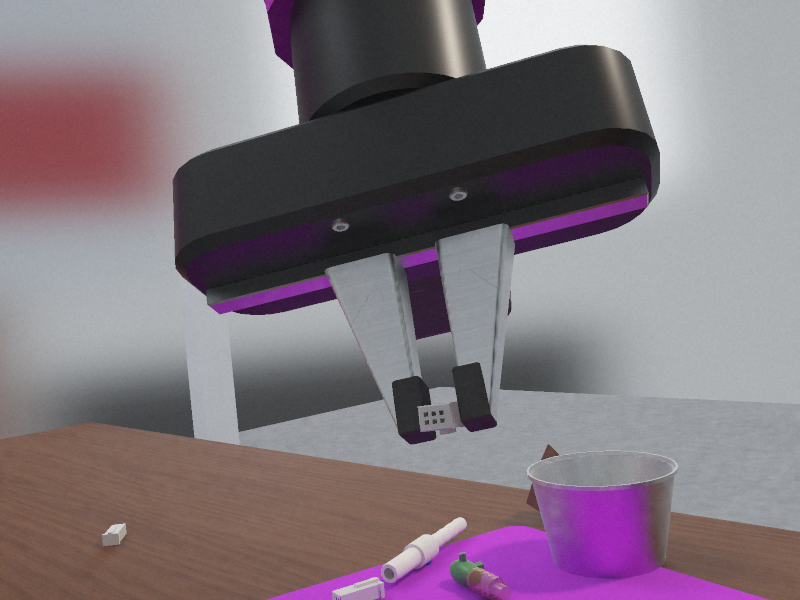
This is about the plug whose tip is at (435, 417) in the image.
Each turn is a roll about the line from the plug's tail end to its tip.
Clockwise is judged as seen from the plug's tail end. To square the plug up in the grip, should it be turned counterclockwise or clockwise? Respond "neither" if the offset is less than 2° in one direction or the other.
Clockwise

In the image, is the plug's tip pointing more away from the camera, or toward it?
Toward

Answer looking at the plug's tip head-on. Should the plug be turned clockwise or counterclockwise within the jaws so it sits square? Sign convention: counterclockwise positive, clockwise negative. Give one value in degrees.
5.1
